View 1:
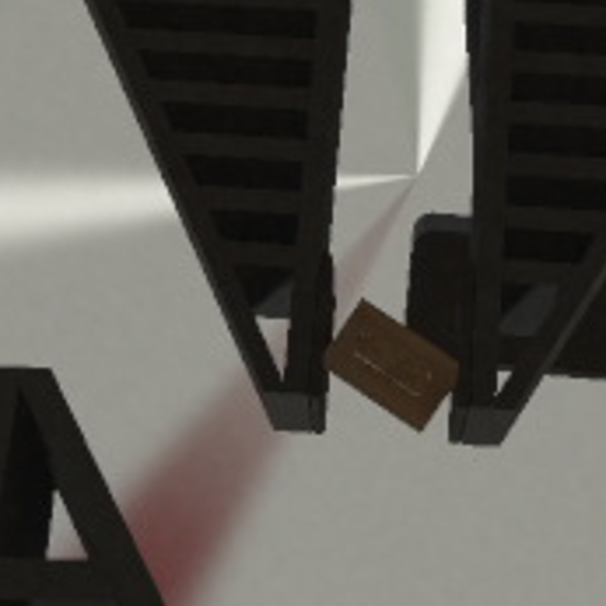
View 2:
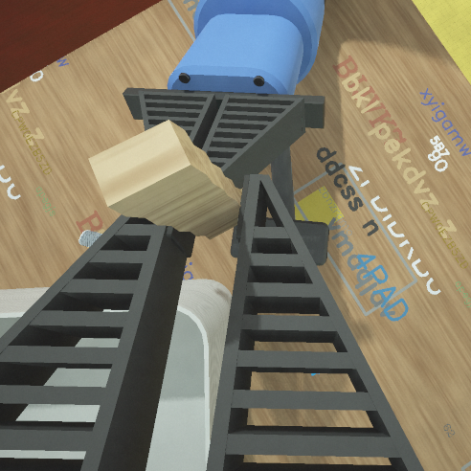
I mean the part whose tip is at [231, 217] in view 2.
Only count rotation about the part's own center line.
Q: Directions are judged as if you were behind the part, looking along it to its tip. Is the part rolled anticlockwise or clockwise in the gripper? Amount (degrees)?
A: Anticlockwise, 30°
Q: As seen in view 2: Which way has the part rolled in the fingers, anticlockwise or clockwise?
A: Anticlockwise
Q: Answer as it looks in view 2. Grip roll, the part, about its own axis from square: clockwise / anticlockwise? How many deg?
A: Anticlockwise, 30°
